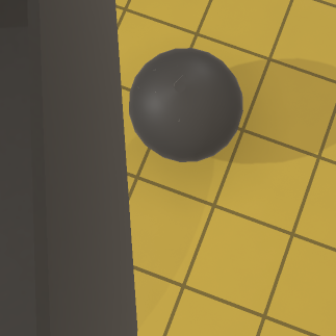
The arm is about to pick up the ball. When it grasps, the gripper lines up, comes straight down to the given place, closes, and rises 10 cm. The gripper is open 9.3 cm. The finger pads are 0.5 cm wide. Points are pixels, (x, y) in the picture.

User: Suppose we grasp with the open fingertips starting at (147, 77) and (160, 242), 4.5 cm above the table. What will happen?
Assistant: A finger hits the ball on the way in.
